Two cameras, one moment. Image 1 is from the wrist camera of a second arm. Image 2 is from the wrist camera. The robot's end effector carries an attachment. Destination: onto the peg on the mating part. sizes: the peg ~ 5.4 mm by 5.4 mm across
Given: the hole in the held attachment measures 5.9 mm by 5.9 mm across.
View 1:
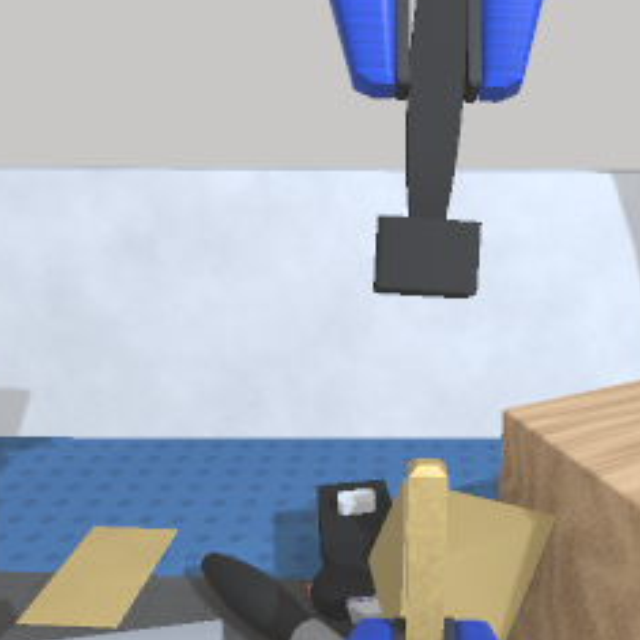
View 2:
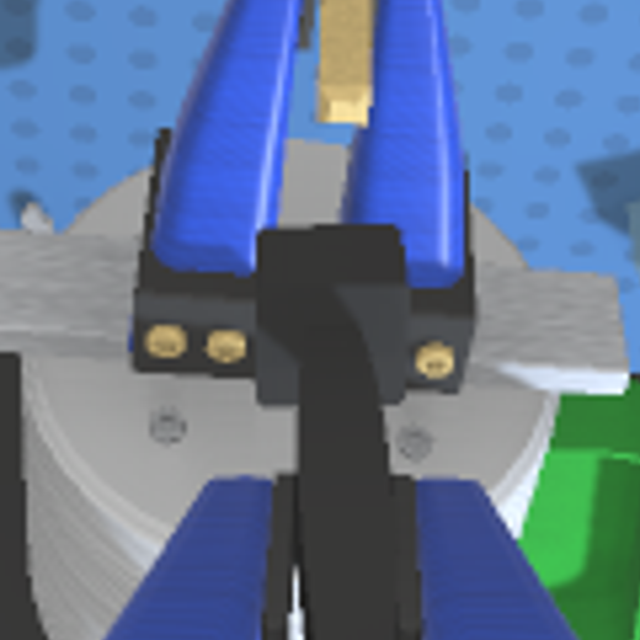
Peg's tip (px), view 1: (427, 461)
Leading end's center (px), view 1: (422, 294)
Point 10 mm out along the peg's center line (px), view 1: (429, 394)
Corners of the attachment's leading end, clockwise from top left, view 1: (373, 288), (477, 295), (465, 299), (373, 293)
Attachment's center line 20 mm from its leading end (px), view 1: (431, 144)
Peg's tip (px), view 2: (343, 112)
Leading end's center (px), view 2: (328, 283)
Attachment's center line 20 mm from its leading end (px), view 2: (337, 429)
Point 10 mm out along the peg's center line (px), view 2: (342, 180)
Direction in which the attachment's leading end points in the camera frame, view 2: [-0.06, -0.43, 0.90]
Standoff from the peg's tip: 23.9 mm
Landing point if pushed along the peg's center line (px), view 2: (332, 108)
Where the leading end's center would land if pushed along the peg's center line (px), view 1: (419, 460)
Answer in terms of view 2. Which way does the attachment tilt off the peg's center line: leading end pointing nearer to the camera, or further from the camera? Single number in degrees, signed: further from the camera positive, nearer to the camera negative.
13
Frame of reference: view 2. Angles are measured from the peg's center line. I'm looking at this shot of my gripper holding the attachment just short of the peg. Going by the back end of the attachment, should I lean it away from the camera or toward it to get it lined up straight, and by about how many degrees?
Away from the camera, 13°
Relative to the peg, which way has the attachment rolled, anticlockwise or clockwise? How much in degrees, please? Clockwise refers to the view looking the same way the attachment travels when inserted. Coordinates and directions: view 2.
1 degree anticlockwise
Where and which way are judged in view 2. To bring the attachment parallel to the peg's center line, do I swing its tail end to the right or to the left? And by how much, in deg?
3 degrees left
